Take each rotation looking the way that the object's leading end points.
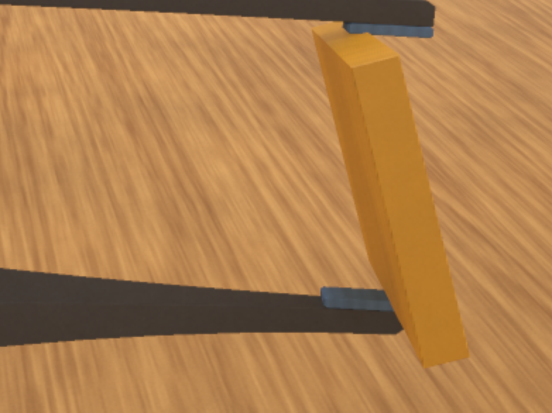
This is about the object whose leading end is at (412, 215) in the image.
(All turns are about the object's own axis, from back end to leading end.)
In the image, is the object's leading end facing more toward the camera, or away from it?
toward
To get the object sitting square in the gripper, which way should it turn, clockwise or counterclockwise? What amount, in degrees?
counterclockwise, 18°
